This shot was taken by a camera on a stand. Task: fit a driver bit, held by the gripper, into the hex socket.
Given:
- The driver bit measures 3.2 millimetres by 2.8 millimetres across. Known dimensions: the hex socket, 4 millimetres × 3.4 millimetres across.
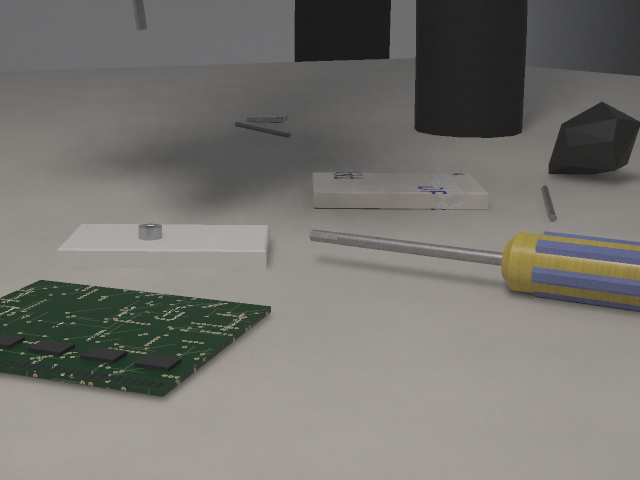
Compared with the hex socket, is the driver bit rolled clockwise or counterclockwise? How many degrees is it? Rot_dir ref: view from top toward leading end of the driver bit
Hard to tell from this view: somewhere between 19 degrees clockwise and 26 degrees counterclockwise. I'd look again from closer, or from another side.

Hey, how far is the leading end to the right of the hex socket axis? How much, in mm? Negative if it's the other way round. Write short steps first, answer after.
Leading end at [142, 29], hex socket at [150, 226]
Gap along the axis ≈ 63.4 mm
Pushed straight in, it lands at [147, 225]
Its miss has a component of 2.3 px left
Scale that way ≈ 3.07 px/mm
Offset = 2.3 / 3.07 = 0.7 mm
=> -0.7

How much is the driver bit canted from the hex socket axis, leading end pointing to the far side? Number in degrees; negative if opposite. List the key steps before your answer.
If it were straight, the driver bit would be seen about 88° from end-on
It's seen about 87° from end-on
Its top leans 88 - 87 = 1° to the near side, so its leading end points to the far side
=> +1
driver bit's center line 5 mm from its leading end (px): [139, 13]
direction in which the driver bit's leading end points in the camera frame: [0.10, 0.96, 0.27]
